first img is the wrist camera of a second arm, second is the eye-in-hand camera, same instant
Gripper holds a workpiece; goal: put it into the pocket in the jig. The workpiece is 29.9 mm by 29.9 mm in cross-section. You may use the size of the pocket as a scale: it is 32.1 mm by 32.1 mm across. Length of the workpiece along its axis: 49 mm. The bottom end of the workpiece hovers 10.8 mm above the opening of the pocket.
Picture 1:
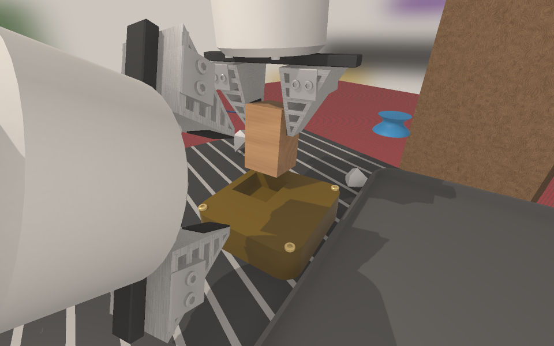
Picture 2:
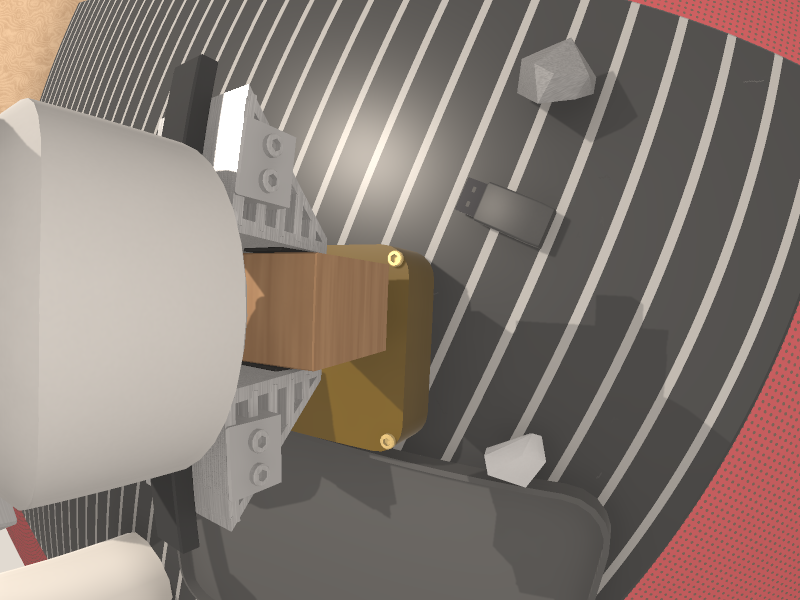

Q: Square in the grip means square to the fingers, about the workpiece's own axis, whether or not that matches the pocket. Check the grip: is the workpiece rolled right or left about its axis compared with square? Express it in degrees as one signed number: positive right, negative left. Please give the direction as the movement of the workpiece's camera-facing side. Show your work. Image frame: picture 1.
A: Across its tip, its midline runs from [255, 162] to [286, 171]
Square in the fingers, that would run from [255, 162] to [286, 171]
So it's rolled about 0°
Answer: 0
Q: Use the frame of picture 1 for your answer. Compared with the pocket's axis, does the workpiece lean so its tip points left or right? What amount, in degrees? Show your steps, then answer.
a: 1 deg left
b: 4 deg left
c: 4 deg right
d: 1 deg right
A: Tip at [270, 166]
30 mm back along its center line: [272, 130]
If it were straight, that would be at [270, 131]
The difference has a component of 2.9 px right
At about 1.32 px/mm, that's 2.9 / 1.32 = 2.2 mm
Its rear end leans asin(2.2 / 30) = 4° that way, so its tip points left
Answer: b
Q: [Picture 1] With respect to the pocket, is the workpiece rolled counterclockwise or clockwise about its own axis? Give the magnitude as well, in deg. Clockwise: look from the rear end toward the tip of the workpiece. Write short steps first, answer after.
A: Across its tip, its midline runs from [255, 162] to [286, 171]
Matched to the pocket, that would run from [255, 162] to [286, 171]
So it's rolled about 0°
Answer: 0 deg
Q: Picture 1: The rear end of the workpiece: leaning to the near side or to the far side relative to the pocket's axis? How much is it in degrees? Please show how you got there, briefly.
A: If it were straight, the workpiece would be seen about 62° from end-on
It's seen about 67° from end-on
Its rear end leans 67 - 62 = 5° to the far side, so its tip points to the near side
Answer: 5 deg to the far side
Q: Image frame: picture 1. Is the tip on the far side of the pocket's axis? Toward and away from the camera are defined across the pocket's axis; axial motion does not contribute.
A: yes
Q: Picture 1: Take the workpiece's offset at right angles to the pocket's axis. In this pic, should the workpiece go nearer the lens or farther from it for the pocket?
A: Nearer
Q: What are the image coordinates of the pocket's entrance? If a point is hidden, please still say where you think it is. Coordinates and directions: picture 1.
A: [260, 185]
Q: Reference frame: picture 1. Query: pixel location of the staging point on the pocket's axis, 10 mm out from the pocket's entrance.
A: [260, 174]
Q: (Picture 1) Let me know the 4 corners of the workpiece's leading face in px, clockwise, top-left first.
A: [244, 167], [265, 157], [295, 166], [276, 178]
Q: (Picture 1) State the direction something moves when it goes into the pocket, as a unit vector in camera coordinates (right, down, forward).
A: [0.01, 0.86, 0.50]
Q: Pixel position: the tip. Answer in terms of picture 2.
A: [349, 305]
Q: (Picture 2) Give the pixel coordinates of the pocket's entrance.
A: [334, 302]
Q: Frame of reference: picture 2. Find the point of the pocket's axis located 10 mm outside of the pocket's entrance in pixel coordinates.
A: [319, 302]
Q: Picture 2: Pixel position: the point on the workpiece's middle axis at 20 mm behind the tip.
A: [321, 306]
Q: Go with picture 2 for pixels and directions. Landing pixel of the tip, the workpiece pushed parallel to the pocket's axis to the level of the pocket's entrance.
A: [364, 305]
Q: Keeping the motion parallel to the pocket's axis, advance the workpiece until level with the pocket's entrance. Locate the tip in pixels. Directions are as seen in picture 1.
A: [270, 178]
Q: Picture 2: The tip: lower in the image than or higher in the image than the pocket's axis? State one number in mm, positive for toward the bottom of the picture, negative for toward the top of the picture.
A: 1.2
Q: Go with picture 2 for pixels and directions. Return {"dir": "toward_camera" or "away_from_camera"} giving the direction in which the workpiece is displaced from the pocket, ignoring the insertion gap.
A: {"dir": "toward_camera"}
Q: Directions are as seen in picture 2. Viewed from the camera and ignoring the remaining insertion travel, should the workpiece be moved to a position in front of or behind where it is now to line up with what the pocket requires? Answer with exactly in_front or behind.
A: behind
